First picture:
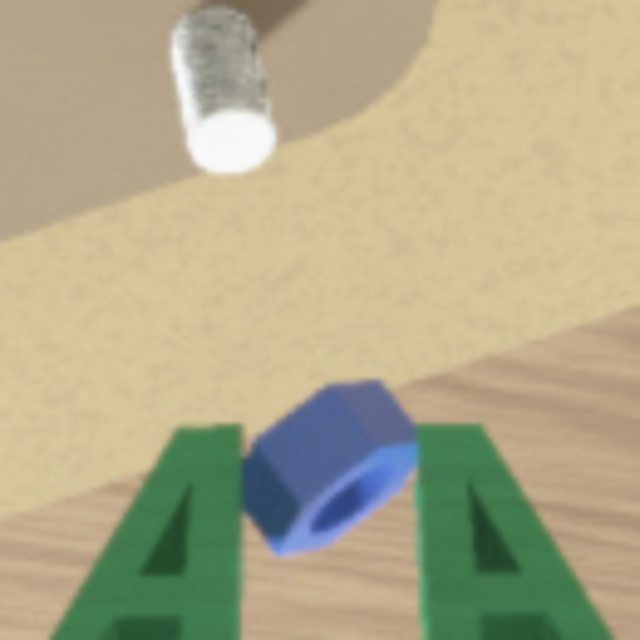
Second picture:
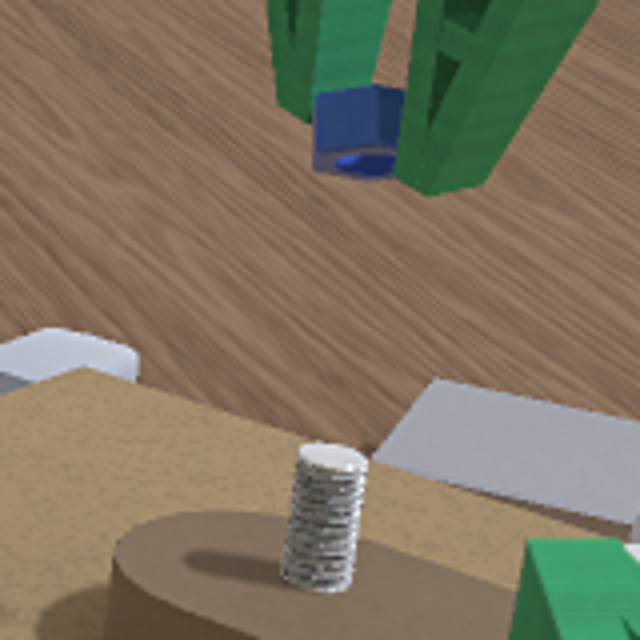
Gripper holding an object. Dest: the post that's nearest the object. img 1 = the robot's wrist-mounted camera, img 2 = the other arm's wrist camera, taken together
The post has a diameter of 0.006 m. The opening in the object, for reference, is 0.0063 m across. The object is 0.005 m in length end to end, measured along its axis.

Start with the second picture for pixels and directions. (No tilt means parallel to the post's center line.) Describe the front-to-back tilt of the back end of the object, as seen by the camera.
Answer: Leaning away from the camera
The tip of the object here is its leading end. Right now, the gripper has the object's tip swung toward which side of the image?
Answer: Right
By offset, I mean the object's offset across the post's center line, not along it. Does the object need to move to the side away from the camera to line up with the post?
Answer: No
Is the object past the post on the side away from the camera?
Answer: Yes
